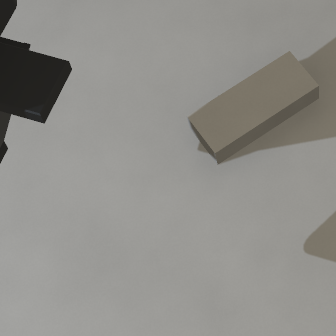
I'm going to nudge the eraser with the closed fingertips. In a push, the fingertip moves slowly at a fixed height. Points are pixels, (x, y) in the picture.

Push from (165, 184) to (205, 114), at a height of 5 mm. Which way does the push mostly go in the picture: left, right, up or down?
up

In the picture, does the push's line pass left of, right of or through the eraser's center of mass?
Left of it

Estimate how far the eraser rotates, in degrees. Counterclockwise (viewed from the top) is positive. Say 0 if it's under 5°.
-16
